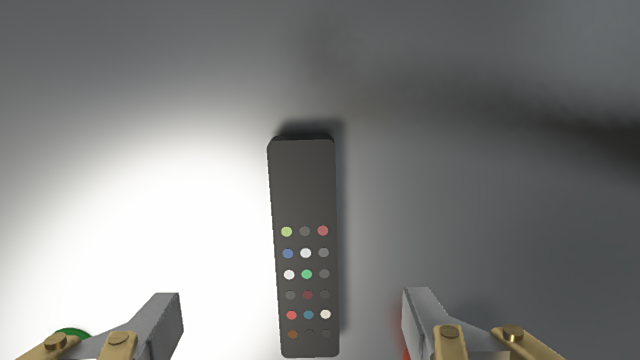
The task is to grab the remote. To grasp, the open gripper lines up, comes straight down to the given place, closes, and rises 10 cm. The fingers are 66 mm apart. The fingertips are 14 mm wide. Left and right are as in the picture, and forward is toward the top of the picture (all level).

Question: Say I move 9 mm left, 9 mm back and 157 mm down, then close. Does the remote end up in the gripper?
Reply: Yes.

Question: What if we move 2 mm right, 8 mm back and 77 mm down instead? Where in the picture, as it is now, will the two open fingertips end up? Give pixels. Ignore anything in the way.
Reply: (237, 231) and (374, 228)

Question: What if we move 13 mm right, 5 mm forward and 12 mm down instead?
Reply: (233, 276) and (437, 272)
